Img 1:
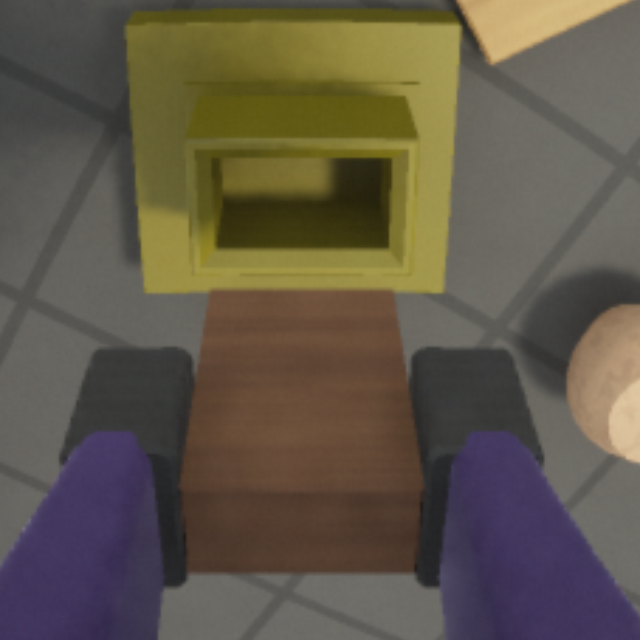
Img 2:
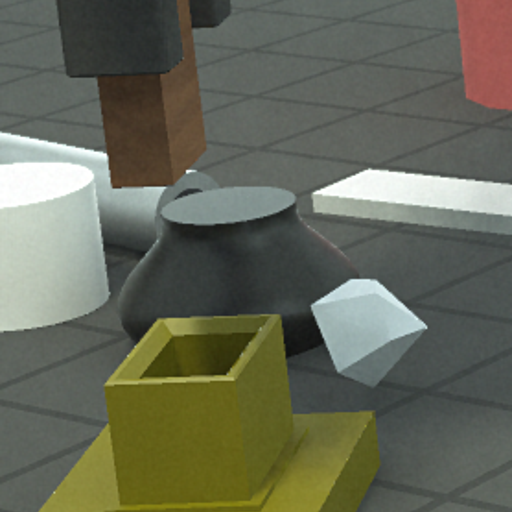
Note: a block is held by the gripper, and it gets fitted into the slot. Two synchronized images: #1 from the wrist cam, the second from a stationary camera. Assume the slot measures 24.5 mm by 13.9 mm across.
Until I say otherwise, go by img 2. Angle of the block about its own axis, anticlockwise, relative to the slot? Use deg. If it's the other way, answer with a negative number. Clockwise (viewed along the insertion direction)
0
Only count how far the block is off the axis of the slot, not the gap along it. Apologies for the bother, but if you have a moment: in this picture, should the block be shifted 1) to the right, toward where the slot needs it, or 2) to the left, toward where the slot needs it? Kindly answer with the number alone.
1
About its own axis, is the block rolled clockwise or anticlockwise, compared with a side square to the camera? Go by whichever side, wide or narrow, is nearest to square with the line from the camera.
Clockwise
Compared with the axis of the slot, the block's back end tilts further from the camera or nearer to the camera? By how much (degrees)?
0 deg
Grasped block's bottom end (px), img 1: (301, 325)
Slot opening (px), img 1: (301, 209)
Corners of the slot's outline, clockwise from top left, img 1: (210, 163), (393, 163), (389, 255), (214, 255)
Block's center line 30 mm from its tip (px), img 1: (301, 489)
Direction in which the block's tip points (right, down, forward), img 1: [0.00, -0.60, 0.80]
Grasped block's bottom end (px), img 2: (160, 169)
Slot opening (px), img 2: (194, 346)
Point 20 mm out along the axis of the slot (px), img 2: (179, 226)
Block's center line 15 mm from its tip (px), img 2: (148, 75)
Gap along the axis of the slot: 29 mm
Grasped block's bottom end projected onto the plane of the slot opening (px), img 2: (183, 347)
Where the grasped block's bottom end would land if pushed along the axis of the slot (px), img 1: (301, 222)
